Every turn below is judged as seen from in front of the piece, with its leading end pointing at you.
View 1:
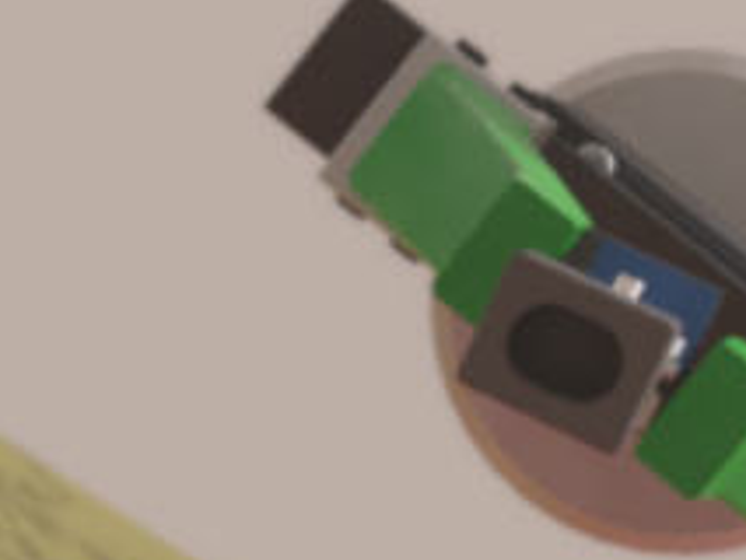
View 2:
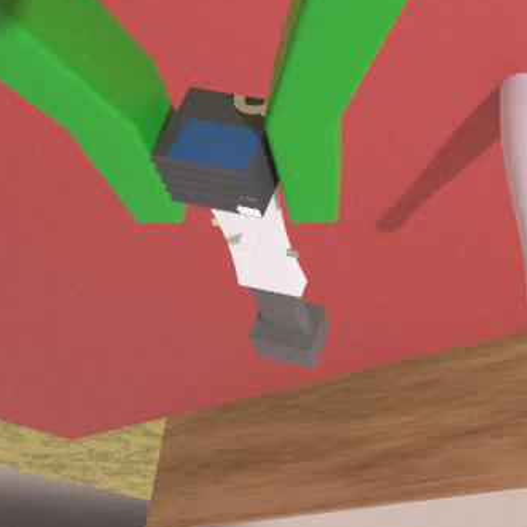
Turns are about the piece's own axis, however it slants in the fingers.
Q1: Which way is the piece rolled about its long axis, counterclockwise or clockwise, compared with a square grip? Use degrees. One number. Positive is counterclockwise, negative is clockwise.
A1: 13
